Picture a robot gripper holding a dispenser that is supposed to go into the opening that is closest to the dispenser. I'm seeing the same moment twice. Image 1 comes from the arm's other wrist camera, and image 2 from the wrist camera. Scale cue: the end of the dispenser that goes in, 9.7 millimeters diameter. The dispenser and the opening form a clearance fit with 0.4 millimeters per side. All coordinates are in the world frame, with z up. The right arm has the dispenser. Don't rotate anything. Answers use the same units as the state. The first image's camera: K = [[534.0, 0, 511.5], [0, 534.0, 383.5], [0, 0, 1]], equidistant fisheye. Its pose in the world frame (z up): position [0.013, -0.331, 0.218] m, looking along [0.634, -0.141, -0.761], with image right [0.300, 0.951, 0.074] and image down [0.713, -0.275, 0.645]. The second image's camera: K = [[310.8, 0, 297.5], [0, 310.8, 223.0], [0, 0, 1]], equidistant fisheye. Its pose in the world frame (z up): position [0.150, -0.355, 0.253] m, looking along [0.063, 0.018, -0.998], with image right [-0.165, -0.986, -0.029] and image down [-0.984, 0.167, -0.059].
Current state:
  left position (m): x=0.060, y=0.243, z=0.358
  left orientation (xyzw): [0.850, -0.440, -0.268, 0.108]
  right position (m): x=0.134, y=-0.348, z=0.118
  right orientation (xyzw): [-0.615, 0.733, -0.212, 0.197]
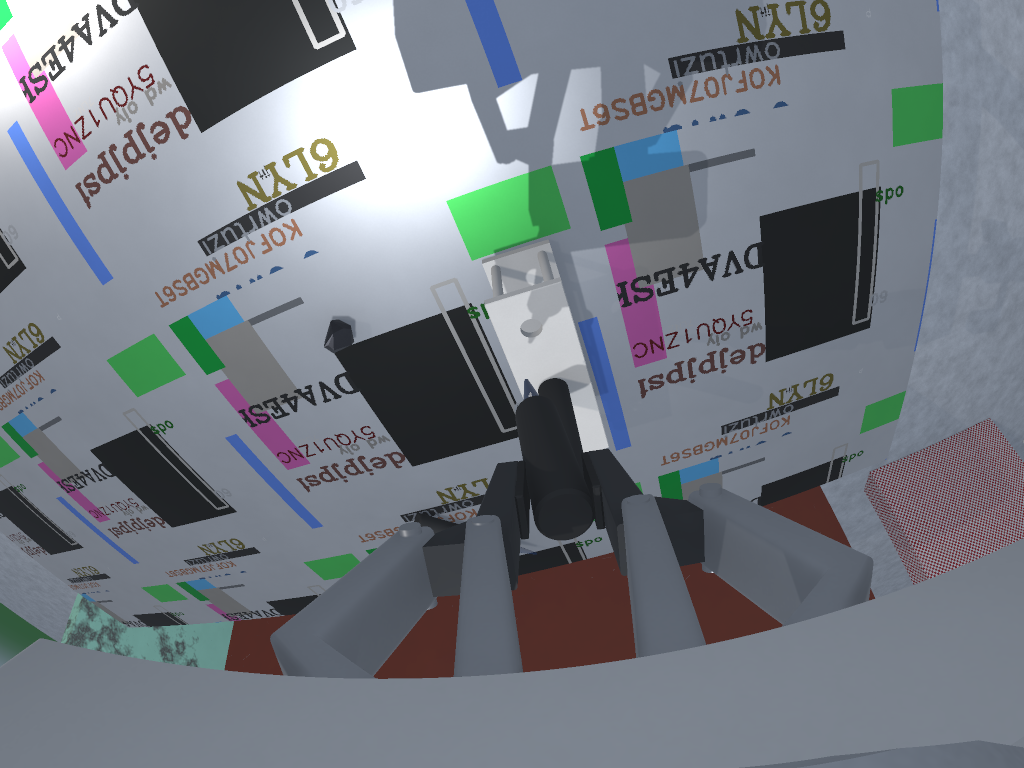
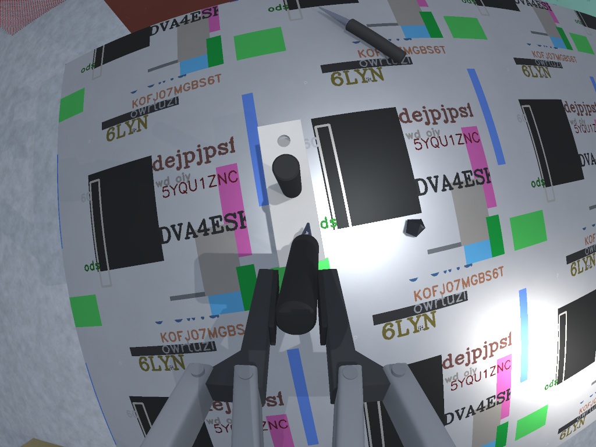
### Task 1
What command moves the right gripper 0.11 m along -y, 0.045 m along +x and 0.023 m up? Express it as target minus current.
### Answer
x=0.045, y=-0.110, z=0.023
